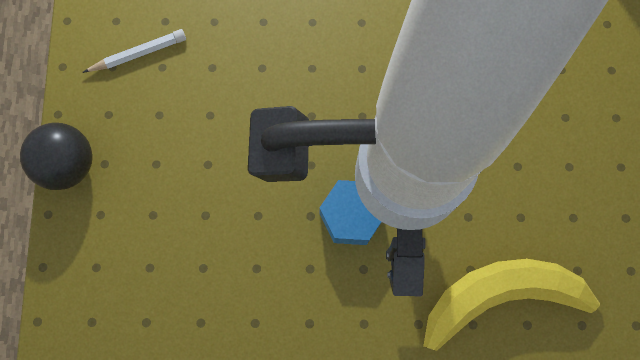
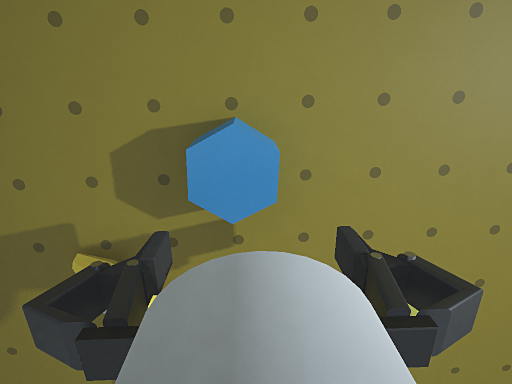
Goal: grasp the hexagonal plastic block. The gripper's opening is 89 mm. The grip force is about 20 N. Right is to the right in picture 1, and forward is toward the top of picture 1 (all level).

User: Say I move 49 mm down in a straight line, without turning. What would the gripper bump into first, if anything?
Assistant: The table
